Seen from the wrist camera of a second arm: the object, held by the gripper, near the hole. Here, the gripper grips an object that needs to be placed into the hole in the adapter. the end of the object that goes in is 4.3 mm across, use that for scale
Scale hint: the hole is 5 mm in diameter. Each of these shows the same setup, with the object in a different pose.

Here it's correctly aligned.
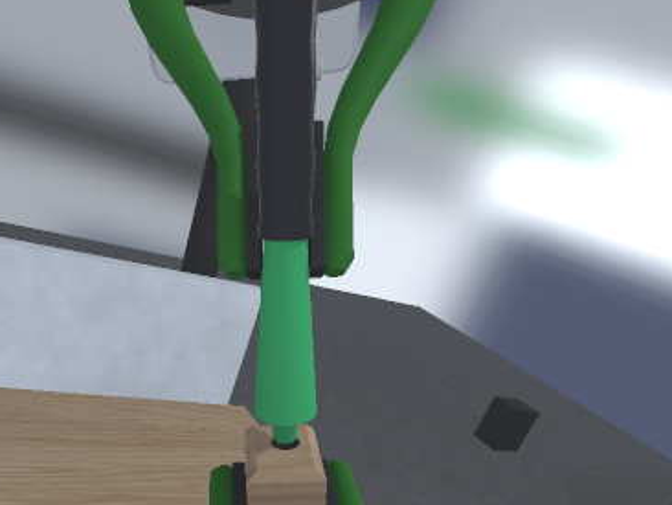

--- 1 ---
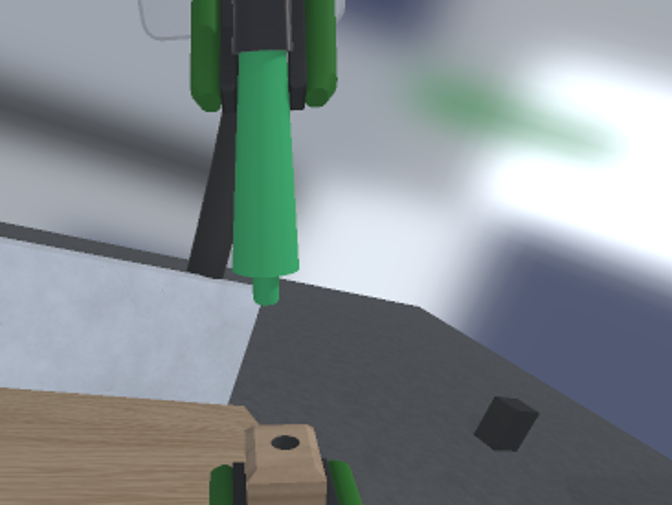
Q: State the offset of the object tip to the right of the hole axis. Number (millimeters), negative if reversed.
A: -3.1
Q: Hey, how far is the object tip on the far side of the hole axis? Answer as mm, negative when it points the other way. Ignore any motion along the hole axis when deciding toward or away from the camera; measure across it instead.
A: 4.1
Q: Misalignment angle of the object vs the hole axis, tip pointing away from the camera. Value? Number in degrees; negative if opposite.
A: 0

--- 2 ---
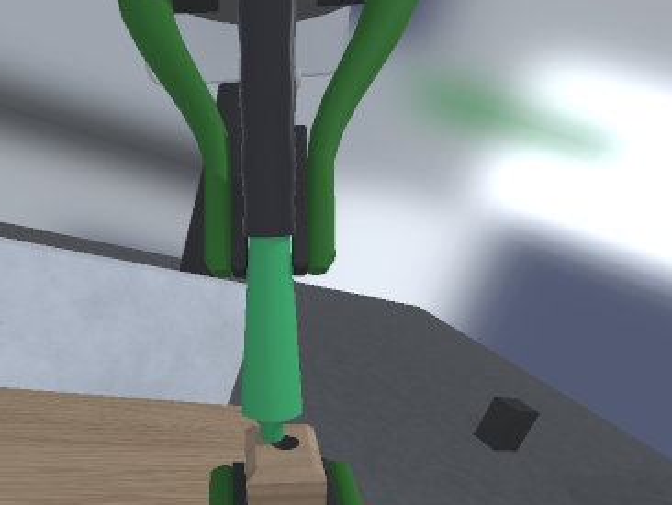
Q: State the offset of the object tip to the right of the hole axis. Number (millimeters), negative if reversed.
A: -2.4
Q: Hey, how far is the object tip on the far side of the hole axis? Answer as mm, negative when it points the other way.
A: 0.9
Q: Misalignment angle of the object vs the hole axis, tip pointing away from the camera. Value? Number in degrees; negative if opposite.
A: -6

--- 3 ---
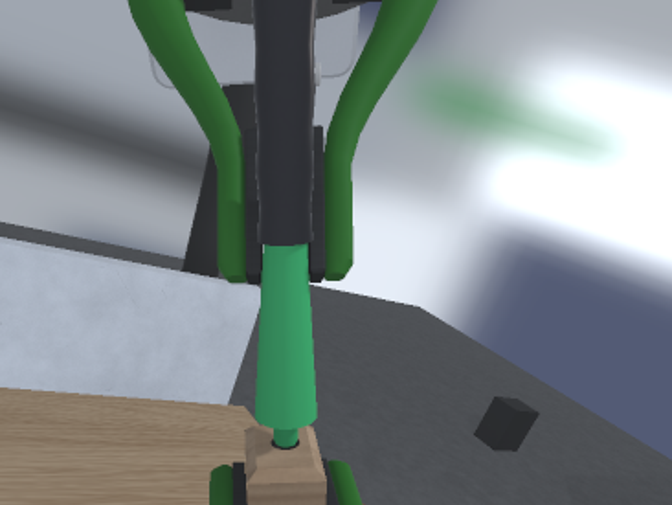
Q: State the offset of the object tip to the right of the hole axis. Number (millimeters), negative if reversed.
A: 0.1
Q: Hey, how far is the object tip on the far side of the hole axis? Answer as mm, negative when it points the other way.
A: -0.1
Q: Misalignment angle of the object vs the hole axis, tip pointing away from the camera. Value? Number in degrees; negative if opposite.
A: 0
